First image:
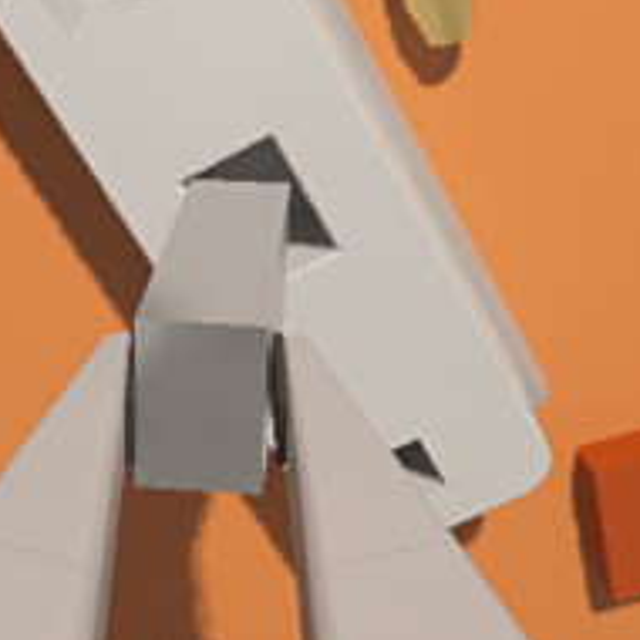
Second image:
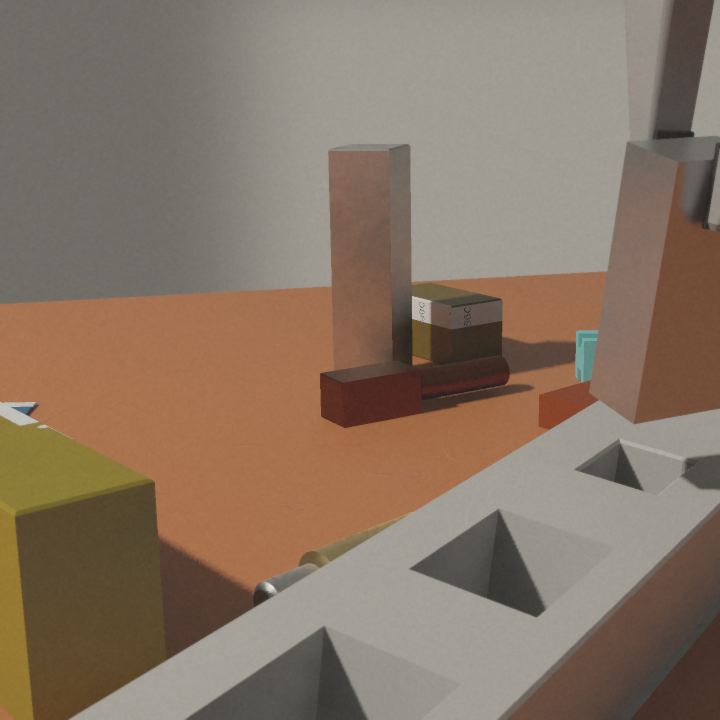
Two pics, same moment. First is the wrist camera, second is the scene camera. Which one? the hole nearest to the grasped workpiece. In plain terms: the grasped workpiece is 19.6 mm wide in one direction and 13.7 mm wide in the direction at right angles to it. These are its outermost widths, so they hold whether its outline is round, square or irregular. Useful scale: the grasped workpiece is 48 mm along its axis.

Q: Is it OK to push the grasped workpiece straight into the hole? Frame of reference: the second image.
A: No. Swing the grasped workpiece's tail end 6° further from the camera, pivoting on its tip. Twist it 30° anticlockwise, as seen from its tail end. Move the grasped workpiece 1.0 mm to the left and 3.6 mm further from the camera. Then slide it straight in.
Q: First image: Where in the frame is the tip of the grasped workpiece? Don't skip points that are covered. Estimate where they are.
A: (238, 248)
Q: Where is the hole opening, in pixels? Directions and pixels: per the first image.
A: (260, 218)
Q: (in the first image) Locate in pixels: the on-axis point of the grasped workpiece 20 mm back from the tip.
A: (224, 304)
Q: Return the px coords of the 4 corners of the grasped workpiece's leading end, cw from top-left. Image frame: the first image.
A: (191, 179), (289, 184), (284, 315), (189, 309)
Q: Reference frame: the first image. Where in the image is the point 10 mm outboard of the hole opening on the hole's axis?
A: (261, 246)
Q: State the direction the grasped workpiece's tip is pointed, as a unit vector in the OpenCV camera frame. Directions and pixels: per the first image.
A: [0.09, -0.32, 0.94]
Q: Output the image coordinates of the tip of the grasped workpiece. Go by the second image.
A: (653, 400)
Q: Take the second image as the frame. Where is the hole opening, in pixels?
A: (637, 465)
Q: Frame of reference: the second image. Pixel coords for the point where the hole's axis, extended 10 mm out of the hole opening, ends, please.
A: (645, 416)
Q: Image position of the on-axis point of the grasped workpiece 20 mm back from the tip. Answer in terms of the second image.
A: (671, 300)
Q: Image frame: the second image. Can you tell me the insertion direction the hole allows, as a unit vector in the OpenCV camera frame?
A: [-0.09, 0.95, 0.30]
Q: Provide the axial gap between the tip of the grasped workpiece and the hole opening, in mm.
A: 14.6 mm
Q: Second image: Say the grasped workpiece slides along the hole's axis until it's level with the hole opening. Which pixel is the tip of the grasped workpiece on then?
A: (641, 473)
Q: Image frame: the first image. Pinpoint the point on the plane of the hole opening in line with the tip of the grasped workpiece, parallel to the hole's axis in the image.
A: (238, 207)
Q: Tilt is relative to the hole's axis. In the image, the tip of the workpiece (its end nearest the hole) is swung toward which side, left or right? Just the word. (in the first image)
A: right
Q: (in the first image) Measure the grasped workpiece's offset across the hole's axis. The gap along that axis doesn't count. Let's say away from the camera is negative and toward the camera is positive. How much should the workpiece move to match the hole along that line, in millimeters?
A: -1.8 mm
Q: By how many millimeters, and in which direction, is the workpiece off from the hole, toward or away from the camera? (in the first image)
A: 1.8 mm toward the camera
